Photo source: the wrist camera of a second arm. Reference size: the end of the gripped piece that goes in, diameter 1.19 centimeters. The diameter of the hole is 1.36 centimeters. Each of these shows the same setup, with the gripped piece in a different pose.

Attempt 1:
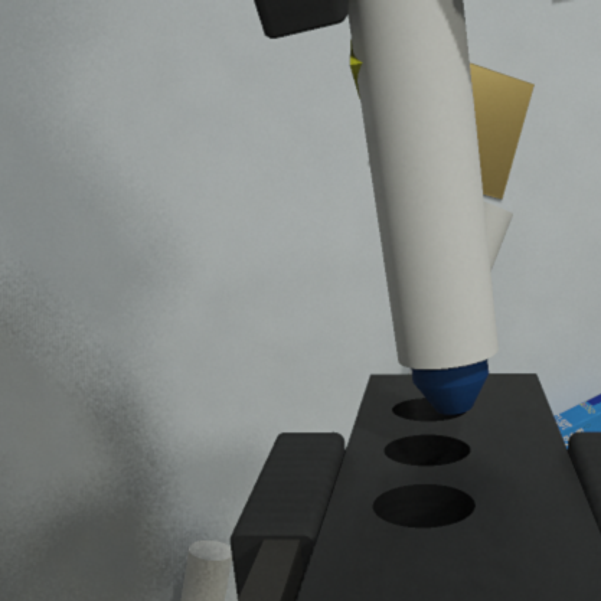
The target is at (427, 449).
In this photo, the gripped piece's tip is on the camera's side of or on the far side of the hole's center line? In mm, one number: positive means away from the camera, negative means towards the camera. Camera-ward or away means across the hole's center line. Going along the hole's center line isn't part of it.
3.1

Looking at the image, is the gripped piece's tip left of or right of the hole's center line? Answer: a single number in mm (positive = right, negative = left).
4.3

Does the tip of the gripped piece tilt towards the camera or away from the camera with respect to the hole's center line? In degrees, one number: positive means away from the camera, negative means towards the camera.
0

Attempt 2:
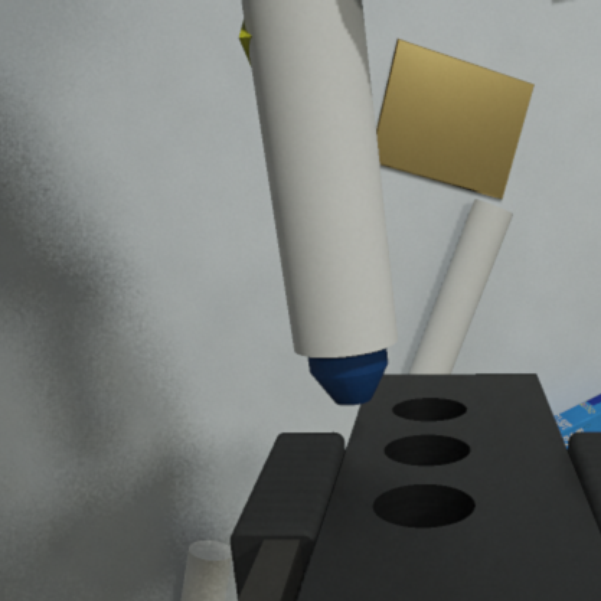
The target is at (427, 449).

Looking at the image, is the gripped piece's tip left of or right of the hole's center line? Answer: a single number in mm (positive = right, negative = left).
-11.2

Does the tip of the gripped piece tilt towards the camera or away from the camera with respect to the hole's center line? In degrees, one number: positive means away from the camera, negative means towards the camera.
-1

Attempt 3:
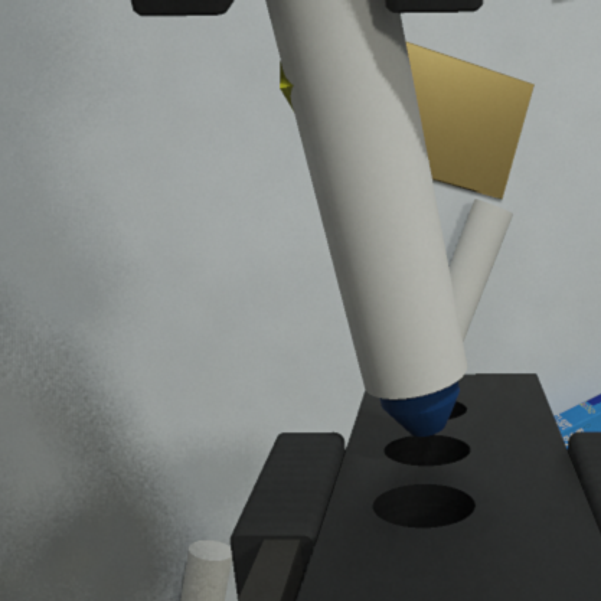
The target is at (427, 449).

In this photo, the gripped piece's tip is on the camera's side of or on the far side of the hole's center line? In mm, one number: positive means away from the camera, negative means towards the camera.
-1.7

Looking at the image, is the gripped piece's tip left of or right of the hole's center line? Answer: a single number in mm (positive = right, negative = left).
0.0

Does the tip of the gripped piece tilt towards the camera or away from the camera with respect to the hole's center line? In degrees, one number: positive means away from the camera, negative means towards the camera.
7

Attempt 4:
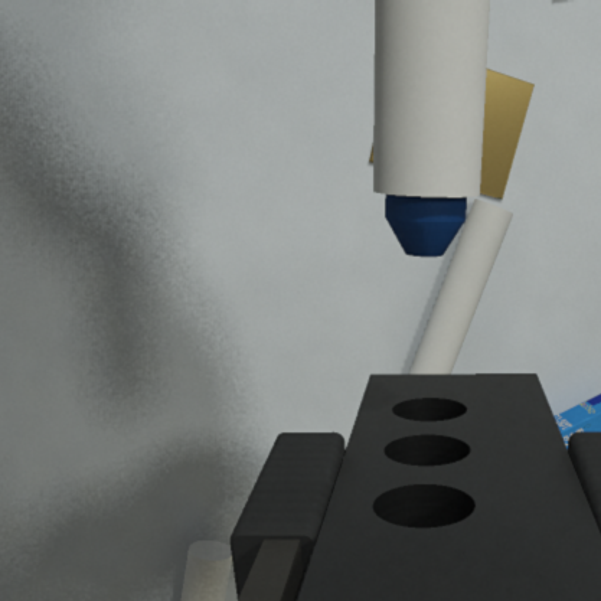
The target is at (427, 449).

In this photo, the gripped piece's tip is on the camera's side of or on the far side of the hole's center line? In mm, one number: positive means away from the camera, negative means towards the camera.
4.7

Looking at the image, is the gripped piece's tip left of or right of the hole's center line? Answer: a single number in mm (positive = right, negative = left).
-0.1

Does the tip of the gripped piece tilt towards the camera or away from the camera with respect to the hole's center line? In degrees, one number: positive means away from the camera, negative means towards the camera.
0

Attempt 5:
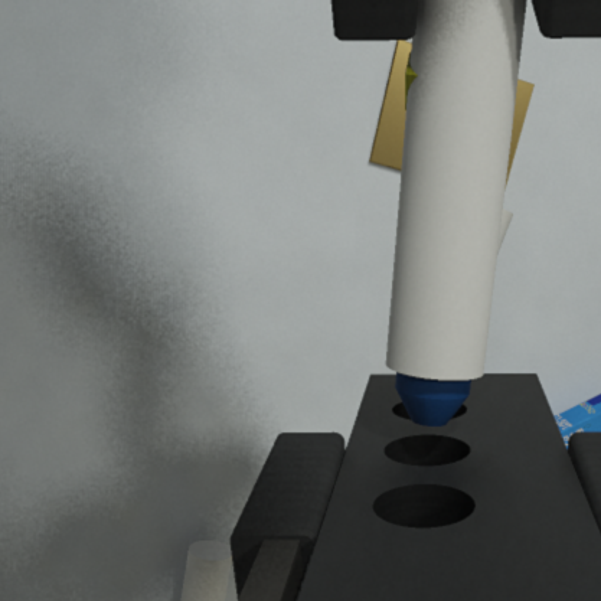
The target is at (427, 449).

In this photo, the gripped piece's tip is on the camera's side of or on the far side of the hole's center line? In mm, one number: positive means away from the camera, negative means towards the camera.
5.0

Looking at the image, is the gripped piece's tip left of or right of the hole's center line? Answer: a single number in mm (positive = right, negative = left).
0.4

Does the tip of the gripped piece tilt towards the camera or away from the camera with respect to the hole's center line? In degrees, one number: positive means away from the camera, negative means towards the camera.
-3

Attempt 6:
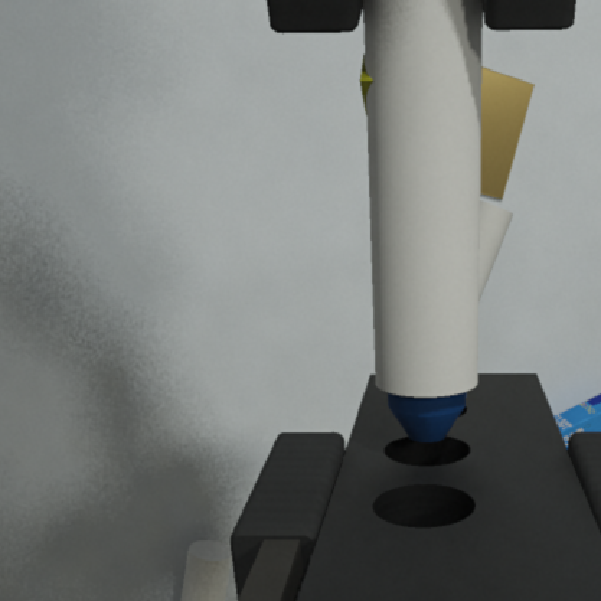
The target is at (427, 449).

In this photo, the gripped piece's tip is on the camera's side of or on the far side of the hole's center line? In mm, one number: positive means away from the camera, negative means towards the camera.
0.0

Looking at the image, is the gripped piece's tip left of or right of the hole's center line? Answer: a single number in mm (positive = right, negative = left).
0.0

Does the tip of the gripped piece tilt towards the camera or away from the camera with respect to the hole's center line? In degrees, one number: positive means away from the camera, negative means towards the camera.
0

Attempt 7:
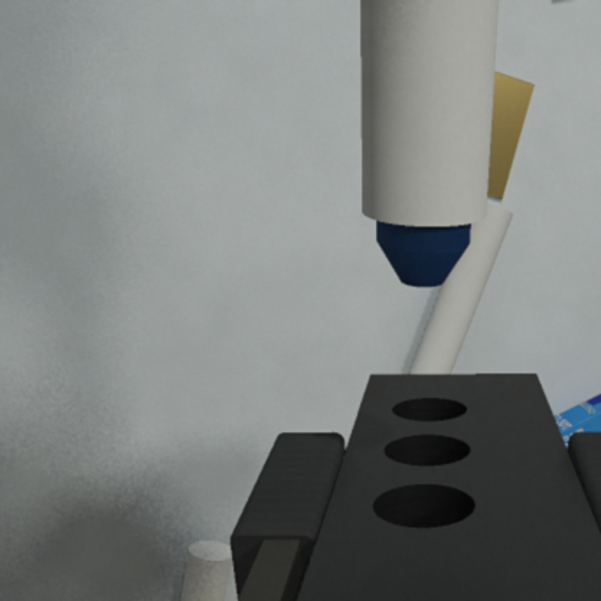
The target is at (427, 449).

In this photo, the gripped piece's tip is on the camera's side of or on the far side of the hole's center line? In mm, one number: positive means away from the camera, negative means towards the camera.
-11.7

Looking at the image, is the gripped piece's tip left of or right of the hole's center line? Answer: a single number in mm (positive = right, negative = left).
-0.5

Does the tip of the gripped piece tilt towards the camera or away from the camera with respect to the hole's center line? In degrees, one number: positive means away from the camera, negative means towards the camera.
7

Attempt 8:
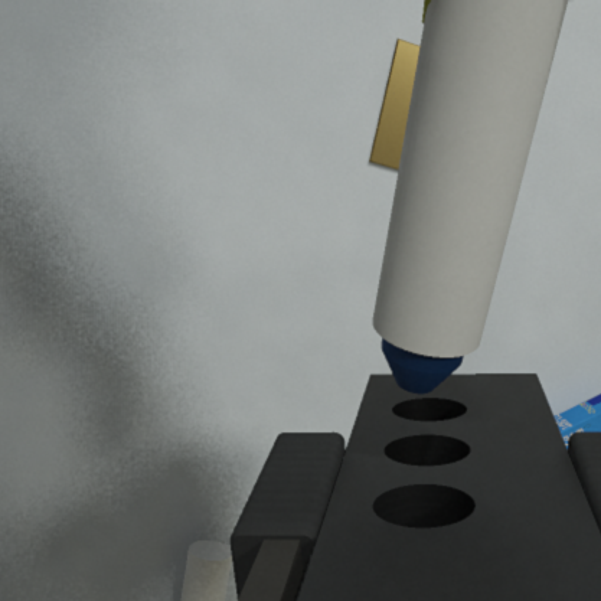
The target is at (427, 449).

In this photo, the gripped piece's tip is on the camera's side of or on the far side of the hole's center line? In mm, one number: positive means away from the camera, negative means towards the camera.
-3.6

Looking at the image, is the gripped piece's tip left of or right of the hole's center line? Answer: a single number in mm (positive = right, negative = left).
-1.7

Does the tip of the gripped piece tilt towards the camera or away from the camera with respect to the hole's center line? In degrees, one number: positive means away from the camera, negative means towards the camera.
13
